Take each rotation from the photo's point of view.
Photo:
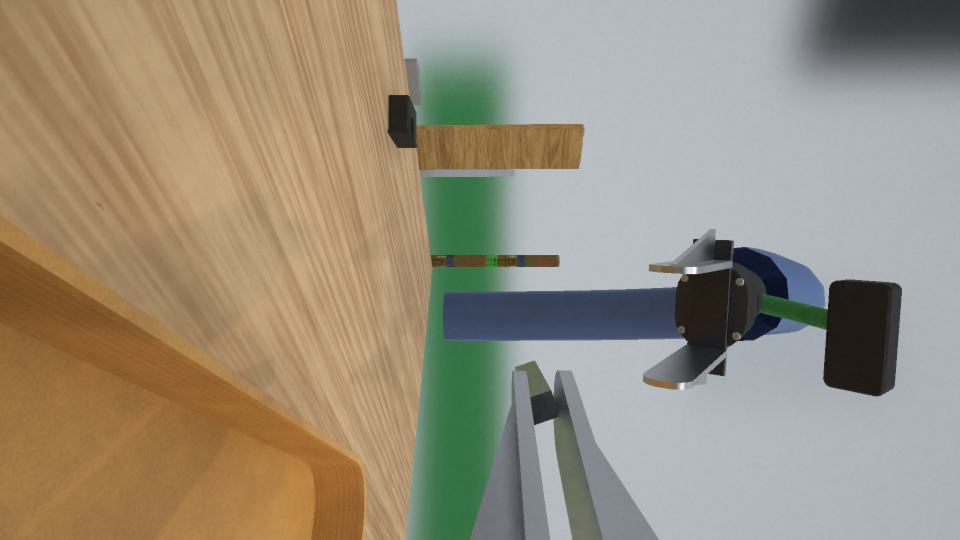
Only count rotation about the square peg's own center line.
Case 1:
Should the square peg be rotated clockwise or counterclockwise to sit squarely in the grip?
Clockwise
